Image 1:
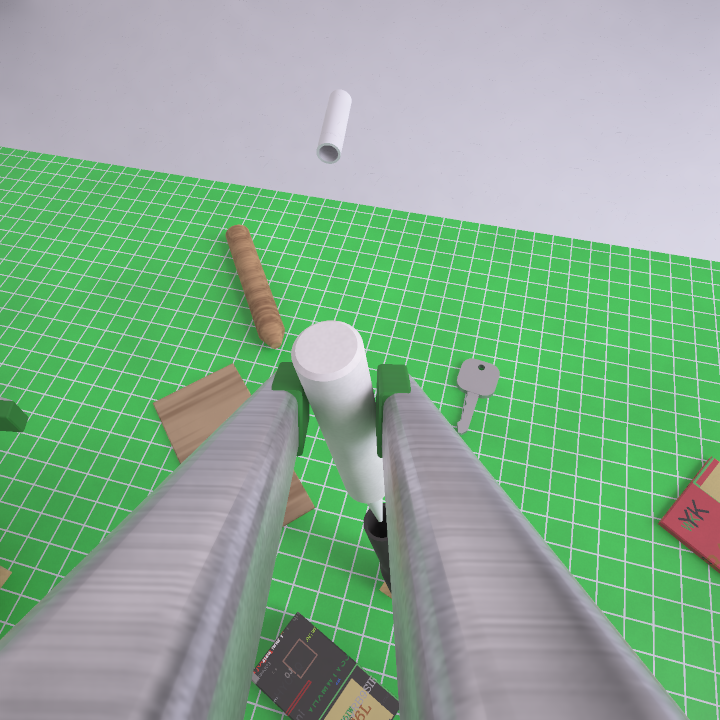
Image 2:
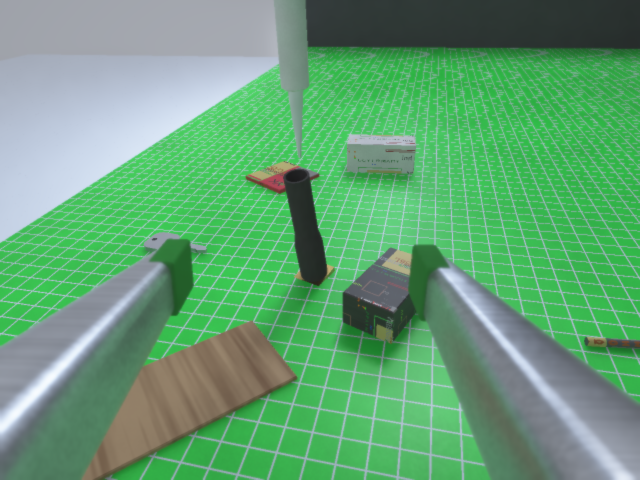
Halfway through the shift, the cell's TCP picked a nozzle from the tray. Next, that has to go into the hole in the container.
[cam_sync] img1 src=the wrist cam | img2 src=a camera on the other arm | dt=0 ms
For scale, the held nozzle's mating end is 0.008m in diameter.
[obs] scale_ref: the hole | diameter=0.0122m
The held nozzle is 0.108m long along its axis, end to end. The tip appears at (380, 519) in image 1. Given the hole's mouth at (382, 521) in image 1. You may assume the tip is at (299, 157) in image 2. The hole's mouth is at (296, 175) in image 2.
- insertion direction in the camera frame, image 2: [0.13, 0.76, 0.64]
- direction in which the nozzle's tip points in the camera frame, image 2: [0.04, 0.80, 0.59]
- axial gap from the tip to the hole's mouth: 0.0108 m
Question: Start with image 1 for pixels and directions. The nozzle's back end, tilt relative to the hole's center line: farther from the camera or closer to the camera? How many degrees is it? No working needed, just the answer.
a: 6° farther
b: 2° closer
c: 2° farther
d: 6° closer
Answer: d
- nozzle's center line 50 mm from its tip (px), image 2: (293, 61)
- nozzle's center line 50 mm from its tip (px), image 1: (363, 464)
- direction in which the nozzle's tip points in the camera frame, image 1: [0.13, 0.54, 0.83]
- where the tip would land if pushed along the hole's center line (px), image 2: (302, 174)
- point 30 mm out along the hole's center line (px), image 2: (286, 126)
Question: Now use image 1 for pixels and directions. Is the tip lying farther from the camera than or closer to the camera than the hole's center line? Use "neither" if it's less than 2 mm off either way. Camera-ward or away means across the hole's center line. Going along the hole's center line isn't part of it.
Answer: closer
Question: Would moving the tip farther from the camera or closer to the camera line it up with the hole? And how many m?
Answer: farther, 0.0038 m
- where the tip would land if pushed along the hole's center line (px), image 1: (385, 531)
